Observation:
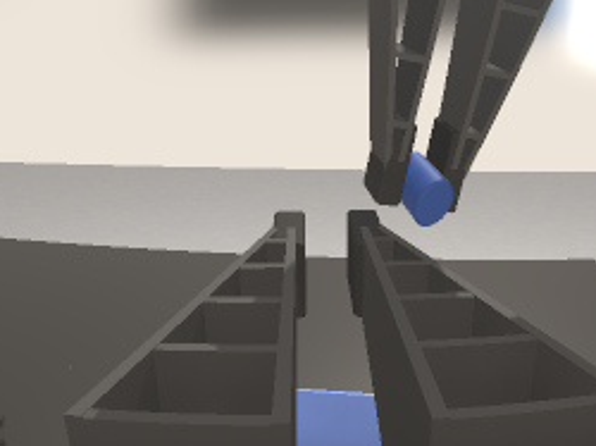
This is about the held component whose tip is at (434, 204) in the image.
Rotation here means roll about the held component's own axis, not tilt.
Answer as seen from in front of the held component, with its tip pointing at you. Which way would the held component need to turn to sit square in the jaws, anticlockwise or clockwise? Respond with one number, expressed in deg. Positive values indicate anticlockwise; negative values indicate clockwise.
19
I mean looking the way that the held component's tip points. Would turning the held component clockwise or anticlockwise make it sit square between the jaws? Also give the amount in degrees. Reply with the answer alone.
19 degrees clockwise
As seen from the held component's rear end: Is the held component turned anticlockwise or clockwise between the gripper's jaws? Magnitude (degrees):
19 degrees anticlockwise
